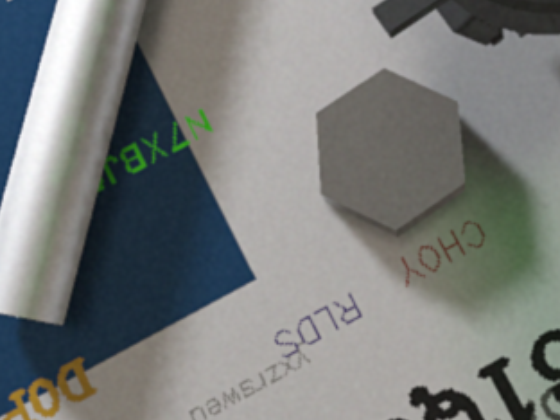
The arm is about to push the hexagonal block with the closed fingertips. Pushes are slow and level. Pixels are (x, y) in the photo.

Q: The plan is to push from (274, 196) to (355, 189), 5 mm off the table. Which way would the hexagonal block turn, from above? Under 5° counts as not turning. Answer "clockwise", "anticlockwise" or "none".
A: anticlockwise
